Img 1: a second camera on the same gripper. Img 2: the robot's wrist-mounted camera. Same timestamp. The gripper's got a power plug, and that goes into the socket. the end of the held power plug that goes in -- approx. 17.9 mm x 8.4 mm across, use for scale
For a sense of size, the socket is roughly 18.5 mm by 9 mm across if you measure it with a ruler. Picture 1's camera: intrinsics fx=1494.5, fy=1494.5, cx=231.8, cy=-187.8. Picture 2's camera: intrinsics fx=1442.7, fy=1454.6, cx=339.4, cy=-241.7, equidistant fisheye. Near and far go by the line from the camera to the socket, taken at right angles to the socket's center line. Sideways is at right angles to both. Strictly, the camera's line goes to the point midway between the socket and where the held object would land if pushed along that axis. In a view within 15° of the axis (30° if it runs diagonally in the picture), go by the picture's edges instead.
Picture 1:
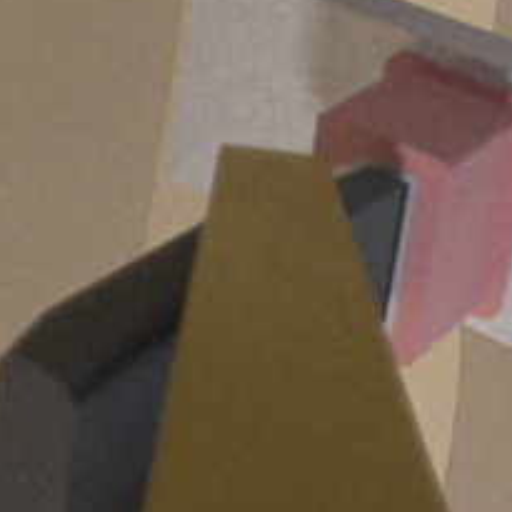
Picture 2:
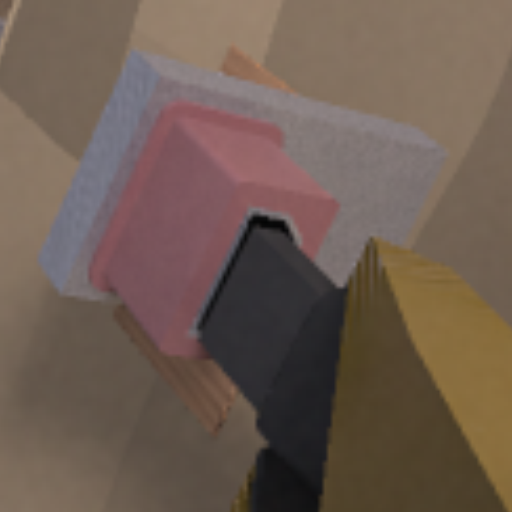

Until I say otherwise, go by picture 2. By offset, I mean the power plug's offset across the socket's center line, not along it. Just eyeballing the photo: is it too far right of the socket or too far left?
It's too far left.
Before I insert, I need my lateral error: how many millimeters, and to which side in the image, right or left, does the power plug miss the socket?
0.9 mm, left
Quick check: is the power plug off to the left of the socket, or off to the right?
It's off to the left.
